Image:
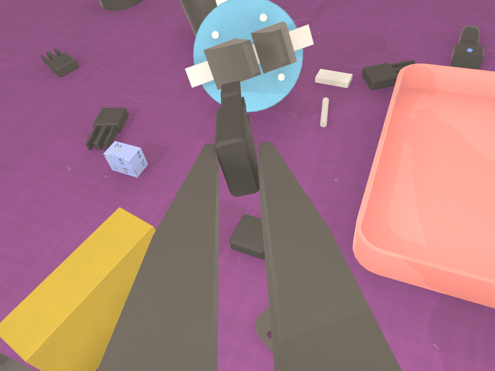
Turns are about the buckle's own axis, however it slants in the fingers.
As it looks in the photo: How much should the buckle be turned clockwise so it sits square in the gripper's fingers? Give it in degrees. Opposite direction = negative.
+14

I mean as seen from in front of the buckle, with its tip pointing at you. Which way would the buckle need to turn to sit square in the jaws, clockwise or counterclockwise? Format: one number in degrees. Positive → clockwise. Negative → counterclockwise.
-14

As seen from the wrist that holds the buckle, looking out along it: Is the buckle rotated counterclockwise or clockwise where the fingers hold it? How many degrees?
counterclockwise, 14 deg
